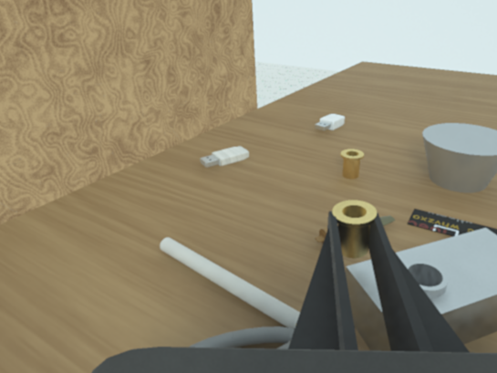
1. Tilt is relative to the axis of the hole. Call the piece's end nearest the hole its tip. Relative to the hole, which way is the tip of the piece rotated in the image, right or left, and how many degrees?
Right, 3 degrees
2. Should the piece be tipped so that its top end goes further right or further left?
right
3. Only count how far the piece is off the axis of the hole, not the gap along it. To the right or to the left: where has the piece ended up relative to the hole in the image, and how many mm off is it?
To the left, 30.6 mm
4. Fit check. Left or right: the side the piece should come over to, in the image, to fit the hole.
Right
